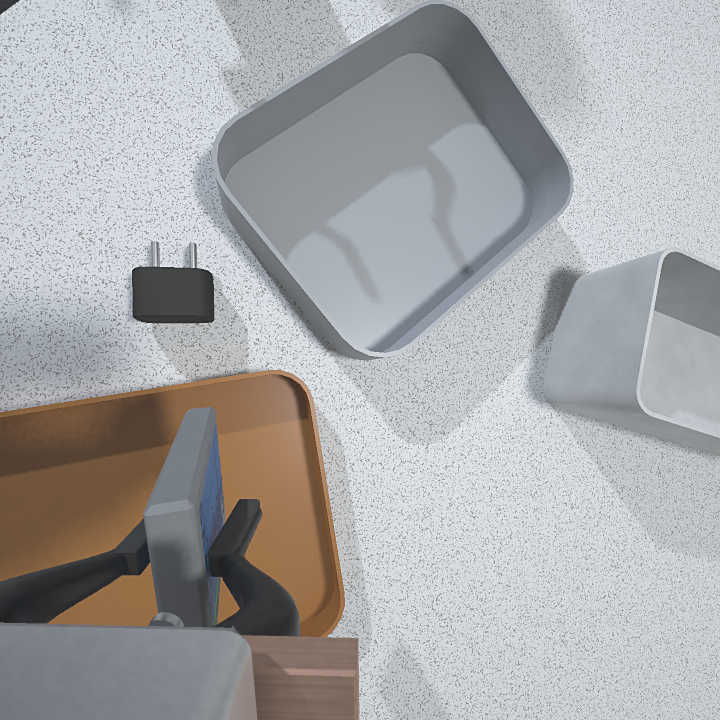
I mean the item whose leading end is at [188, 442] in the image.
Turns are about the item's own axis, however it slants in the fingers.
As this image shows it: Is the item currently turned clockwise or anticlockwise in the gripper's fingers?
Anticlockwise

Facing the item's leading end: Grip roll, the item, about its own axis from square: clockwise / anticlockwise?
Anticlockwise

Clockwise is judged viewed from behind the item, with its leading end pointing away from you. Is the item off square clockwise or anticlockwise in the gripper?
Clockwise
